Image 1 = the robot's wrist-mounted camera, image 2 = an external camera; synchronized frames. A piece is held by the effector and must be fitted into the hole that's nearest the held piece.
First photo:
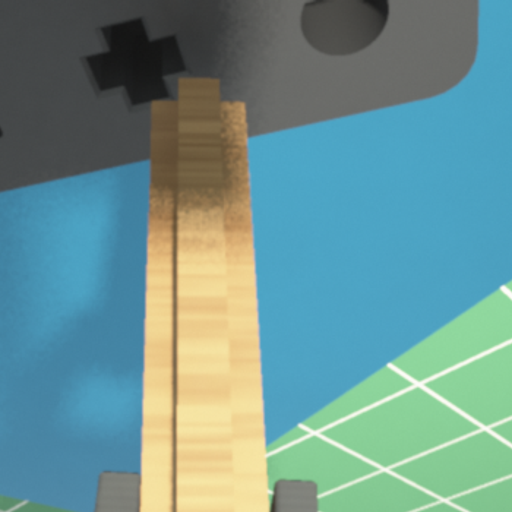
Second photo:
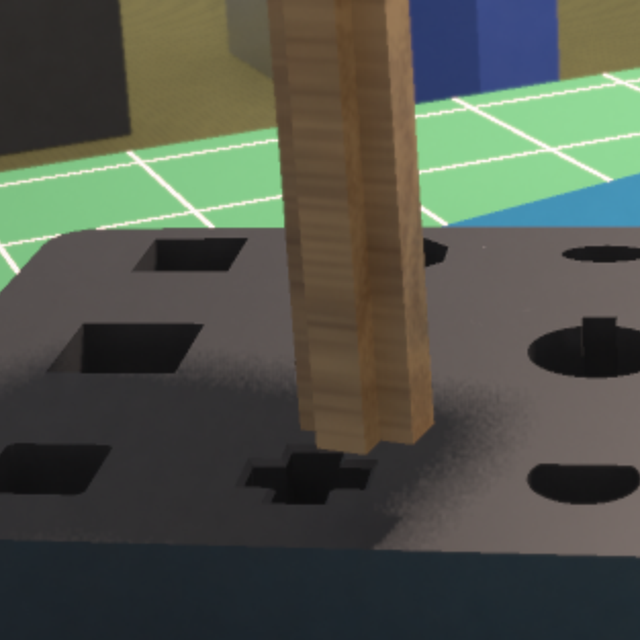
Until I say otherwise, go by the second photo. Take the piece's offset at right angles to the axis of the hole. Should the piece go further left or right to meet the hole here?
left
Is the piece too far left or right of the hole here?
right
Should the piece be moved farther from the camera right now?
Yes
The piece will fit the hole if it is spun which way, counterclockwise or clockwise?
counterclockwise
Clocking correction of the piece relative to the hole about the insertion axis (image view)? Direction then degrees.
CCW 16 deg
